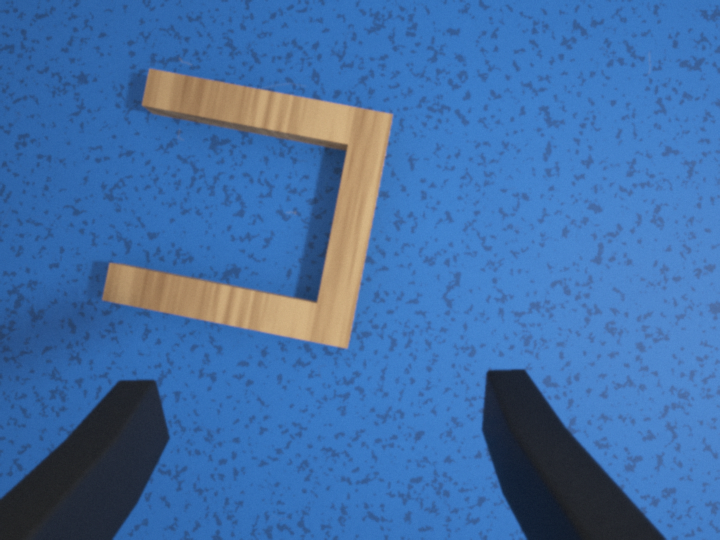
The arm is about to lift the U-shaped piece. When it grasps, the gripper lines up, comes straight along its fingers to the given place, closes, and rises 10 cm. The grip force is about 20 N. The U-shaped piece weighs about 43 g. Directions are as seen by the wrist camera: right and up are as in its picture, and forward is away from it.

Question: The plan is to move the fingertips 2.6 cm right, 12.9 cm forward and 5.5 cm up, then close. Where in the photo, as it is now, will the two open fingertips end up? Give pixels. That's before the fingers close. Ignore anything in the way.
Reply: (323, 221) and (470, 216)

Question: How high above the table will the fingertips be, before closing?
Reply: 0.8 cm

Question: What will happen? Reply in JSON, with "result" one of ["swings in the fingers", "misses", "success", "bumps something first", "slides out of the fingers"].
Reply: {"result": "success"}

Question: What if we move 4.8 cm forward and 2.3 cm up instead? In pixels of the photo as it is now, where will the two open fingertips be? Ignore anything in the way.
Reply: (223, 296) and (445, 289)

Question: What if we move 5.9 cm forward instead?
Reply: (231, 361) and (440, 355)

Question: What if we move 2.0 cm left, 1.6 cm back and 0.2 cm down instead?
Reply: (23, 444) and (398, 434)

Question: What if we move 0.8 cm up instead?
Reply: (163, 373) and (483, 364)
